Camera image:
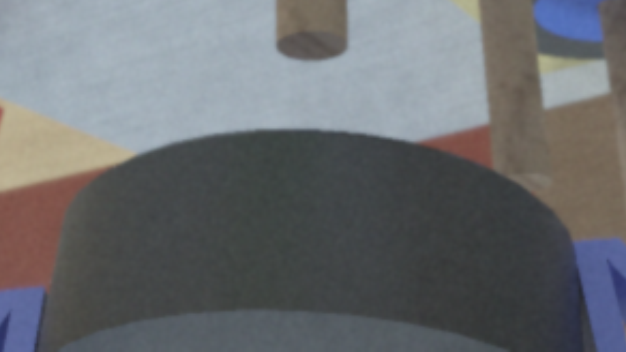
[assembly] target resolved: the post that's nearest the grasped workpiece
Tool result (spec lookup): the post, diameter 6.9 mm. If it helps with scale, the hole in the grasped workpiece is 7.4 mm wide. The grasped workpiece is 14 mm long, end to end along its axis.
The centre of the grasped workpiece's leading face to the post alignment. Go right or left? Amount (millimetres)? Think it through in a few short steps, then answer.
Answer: Leading end at [317, 249], post at [312, 46]
Gap along the axis ≈ 18.4 mm
Pushed straight on, it lands at [315, 51]
Its miss has a component of 3.1 px right
Scale that way ≈ 10.51 px/mm
Offset = 3.1 / 10.51 = 0.3 mm
So: 0.3 mm left

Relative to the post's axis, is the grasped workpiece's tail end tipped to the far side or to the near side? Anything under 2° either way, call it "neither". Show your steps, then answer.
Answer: If it were straight, the grasped workpiece would be seen about 74° from end-on
It's seen about 66° from end-on
Its tail end leans 74 - 66 = 8° to the near side, so its leading end points to the far side
So: near side

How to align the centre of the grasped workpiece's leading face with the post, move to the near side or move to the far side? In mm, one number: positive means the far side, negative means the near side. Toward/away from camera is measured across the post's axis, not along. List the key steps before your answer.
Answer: Leading end at [317, 249], post at [312, 46]
Gap along the axis ≈ 18.4 mm
Pushed straight on, it lands at [315, 51]
Its miss has a component of 5.4 px to the far side
Scale that way ≈ 4.32 px/mm
Offset = 5.4 / 4.32 = 1.2 mm
So: -1.2

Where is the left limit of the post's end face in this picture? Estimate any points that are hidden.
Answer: [275, 46]

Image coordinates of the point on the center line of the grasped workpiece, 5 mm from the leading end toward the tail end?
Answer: [314, 307]

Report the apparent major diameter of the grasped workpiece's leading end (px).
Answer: 511

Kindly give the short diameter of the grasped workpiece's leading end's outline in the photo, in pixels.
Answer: 220

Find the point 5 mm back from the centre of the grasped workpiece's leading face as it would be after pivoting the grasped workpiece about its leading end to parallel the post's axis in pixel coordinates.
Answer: [318, 310]
